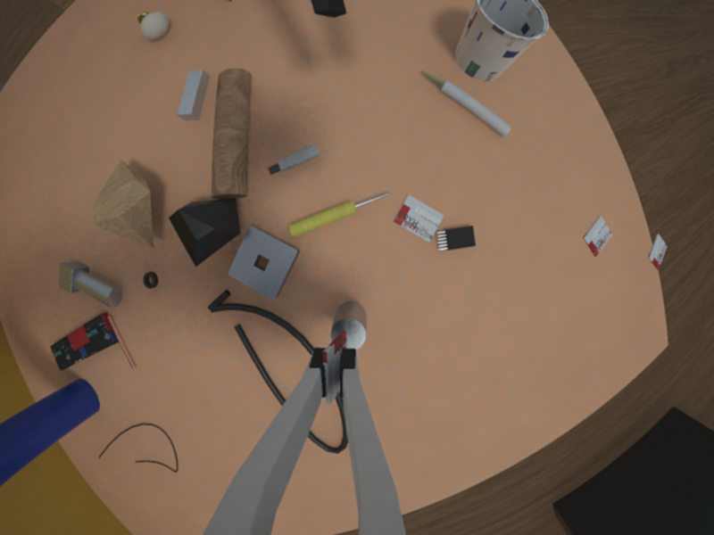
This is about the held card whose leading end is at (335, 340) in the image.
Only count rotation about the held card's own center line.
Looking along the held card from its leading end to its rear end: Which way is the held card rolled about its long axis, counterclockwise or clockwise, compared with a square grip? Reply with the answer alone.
Clockwise
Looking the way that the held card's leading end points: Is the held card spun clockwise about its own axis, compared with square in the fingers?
No
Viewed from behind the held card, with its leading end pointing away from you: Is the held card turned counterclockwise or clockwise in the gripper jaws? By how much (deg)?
Counterclockwise, 19 degrees
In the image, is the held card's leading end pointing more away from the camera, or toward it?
Toward
